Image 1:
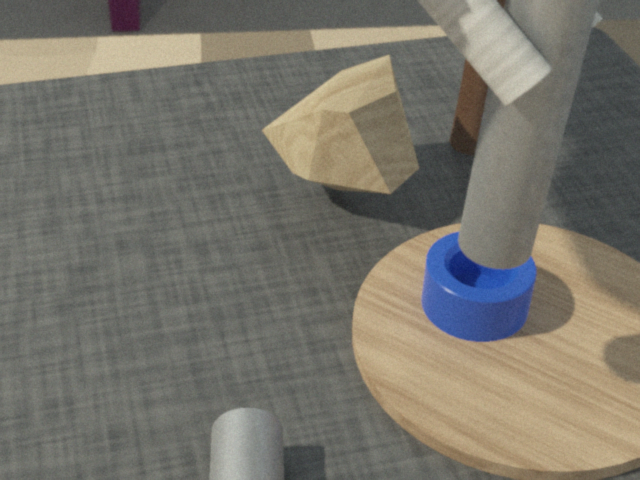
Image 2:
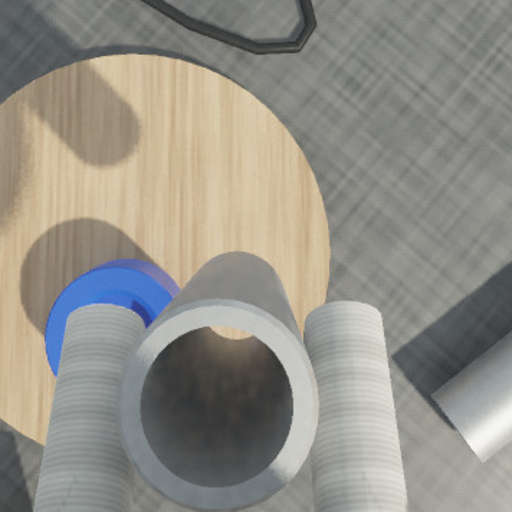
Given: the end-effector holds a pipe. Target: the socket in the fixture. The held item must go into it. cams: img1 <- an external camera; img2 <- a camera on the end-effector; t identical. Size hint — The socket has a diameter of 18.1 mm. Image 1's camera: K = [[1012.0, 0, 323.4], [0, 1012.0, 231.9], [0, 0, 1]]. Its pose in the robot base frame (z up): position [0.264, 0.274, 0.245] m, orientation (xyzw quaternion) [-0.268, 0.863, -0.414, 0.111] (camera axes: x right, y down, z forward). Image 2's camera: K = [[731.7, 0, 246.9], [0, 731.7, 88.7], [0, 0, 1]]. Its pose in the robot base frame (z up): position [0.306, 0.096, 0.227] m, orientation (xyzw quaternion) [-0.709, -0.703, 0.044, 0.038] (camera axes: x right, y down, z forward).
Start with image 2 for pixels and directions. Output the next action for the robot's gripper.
Tilt the pipe's rear end 2 deg down in the image, pivoting on its tip. Shift the pipe 28.7 mm left and 13.7 mm down in the image. Then push it straight in.
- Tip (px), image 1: (495, 244)
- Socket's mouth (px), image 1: (481, 263)
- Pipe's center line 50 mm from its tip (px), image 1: (536, 65)
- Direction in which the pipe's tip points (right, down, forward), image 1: [-0.07, 0.76, 0.65]
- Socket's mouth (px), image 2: (113, 337)
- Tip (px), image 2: (236, 301)
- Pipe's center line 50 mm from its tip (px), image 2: (226, 356)
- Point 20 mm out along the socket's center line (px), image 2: (94, 359)
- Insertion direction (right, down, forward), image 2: [0.01, 0.12, 0.99]
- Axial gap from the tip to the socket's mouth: 33.6 mm
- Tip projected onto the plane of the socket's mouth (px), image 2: (240, 275)
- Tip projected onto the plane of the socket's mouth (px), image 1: (477, 342)
